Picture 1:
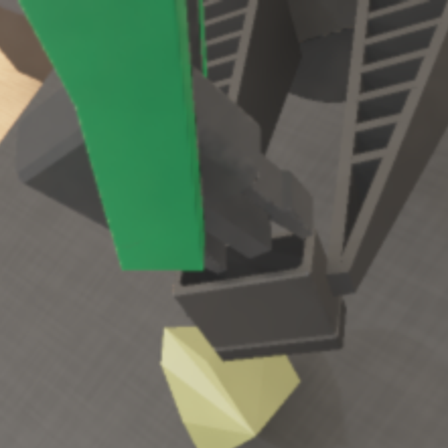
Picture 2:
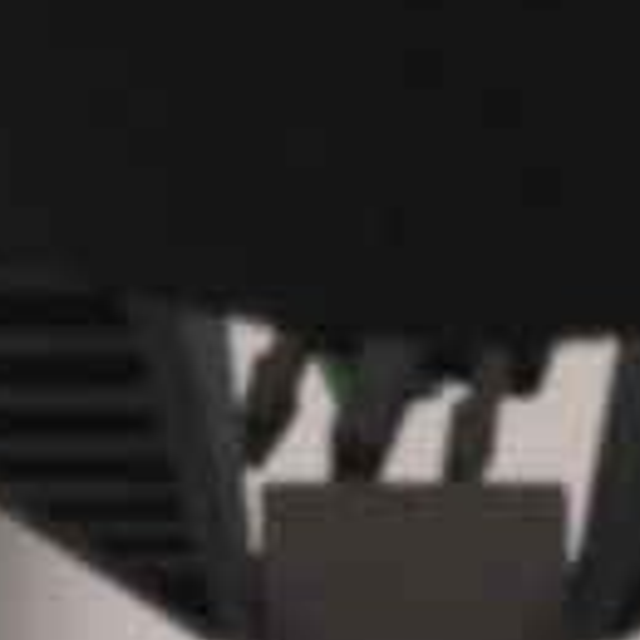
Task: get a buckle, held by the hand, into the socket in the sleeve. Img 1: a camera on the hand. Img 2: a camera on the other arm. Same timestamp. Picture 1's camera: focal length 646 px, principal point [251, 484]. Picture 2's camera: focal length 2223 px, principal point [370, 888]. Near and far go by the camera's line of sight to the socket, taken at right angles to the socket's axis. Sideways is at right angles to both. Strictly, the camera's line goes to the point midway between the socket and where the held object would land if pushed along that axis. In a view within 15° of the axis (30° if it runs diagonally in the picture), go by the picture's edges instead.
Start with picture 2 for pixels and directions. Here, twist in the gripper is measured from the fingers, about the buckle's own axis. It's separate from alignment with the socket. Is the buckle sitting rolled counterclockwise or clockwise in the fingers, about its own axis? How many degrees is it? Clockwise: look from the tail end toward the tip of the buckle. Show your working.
Across its tip, its midline runs from [238, 439] to [463, 493]
Square in the fingers, that would run from [239, 425] to [460, 507]
So it's rolled about 10° clockwise
Answer: Clockwise, 10°
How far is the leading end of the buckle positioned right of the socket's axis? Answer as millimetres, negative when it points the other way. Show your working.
Tip at [350, 466], socket at [413, 510]
Gap along the axis ≈ 4.0 mm
Pushed straight in, it lands at [350, 506]
Its miss has a component of 62.9 px left
Scale that way ≈ 11.57 px/mm
Offset = 62.9 / 11.57 = 5.4 mm
Answer: -5.4
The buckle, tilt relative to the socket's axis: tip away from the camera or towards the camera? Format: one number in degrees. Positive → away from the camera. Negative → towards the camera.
-14
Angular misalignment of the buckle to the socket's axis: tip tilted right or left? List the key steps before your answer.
Tip at [350, 466]
10 mm back along its center line: [382, 389]
If it were straight, that would be at [350, 368]
The difference has a component of 31.4 px right
At about 11.25 px/mm, that's 31.4 / 11.25 = 2.8 mm
Its tail end leans asin(2.8 / 10) = 16° that way, so its tip points left
Answer: Left
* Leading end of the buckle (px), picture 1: [262, 236]
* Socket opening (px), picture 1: [240, 260]
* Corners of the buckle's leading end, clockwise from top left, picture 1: [216, 238], [312, 194], [313, 234], [216, 273]
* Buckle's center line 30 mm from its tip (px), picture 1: [123, 141]
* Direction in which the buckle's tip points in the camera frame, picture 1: [0.63, 0.13, 0.77]
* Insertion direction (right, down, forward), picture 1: [0.36, 0.37, 0.85]
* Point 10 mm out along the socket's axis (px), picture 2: [412, 410]
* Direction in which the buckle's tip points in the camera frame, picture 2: [-0.28, 0.79, -0.54]
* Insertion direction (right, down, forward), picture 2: [0.00, 0.94, -0.35]
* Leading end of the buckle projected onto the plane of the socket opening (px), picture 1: [270, 252]
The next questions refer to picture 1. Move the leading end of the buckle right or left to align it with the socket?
Left
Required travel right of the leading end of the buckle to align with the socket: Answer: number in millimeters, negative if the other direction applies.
-5.1
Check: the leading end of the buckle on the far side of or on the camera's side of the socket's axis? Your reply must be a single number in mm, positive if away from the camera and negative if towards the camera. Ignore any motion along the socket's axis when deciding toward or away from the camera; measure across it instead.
-2.0
